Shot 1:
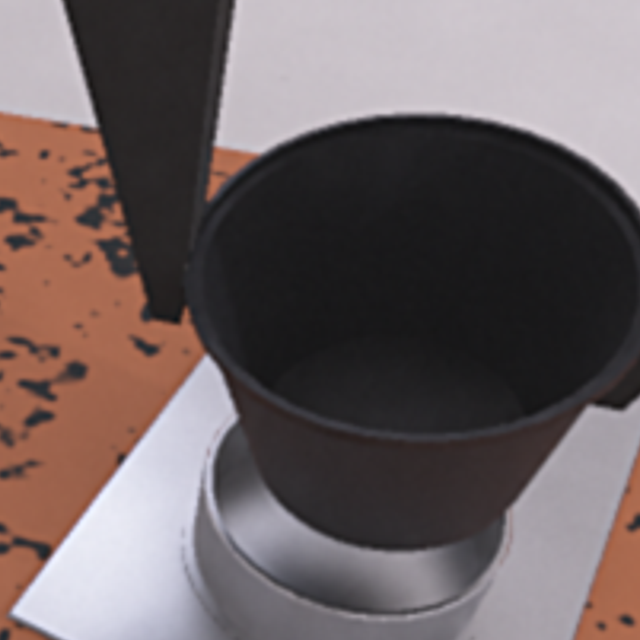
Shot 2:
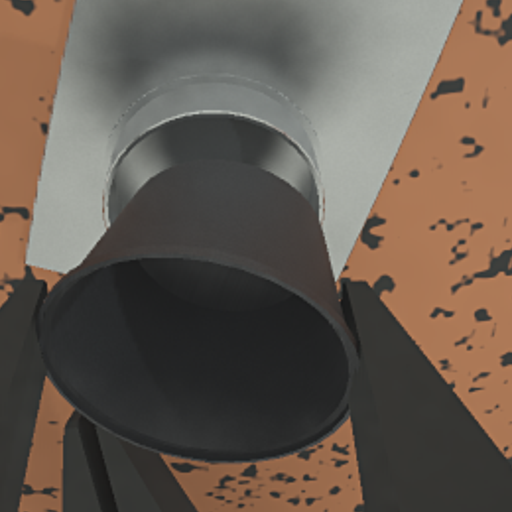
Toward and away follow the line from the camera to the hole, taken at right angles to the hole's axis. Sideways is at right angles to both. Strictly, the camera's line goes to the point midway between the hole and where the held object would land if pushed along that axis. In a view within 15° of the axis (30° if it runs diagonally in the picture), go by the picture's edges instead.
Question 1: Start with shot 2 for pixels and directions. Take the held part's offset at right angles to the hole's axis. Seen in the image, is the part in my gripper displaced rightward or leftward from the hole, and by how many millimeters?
Rightward, 2.4 mm

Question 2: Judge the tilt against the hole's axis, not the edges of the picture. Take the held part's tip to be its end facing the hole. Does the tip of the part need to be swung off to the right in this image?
No.

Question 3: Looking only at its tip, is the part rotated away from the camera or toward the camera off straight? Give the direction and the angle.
Toward the camera, 6.7°
